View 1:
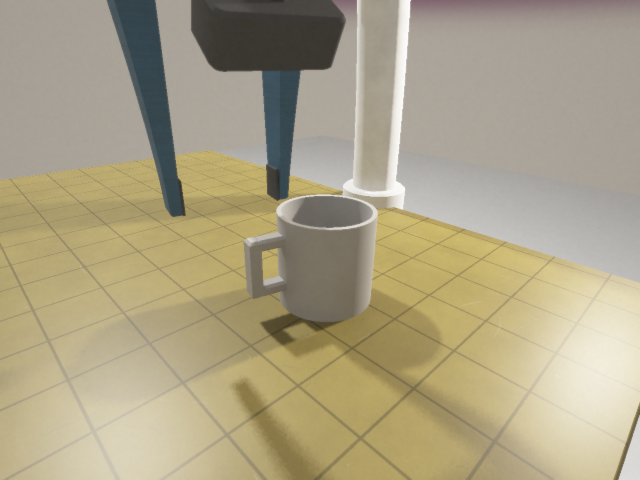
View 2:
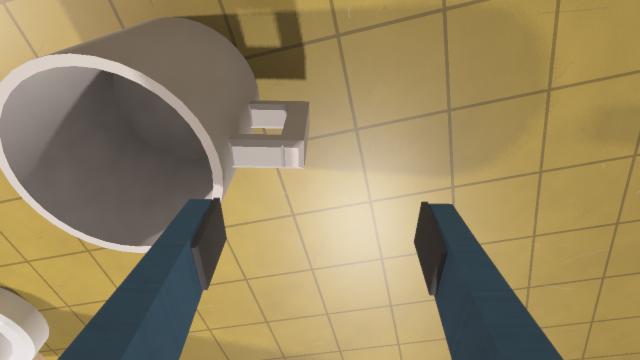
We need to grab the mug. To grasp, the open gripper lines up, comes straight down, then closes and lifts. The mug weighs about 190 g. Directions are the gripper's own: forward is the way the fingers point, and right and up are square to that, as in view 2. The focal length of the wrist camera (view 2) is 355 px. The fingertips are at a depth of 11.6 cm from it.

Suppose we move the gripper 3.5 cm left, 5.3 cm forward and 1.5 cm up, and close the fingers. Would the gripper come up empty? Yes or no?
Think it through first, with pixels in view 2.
Open fingertips: (170, 112) and (315, 114)
Their height above the table: 3.7 cm
Way in: clear.
The fingers overlap it by 4.0 cm from their tips.
Width at the pads: 3.3 cm
Once gripped, the pads press on it head-on.
Weight: about 190 g
Center of mass: (175, 120), 4.1 cm horizontally from the middle of where it's gripped
The pads can hold that.
Answer: No
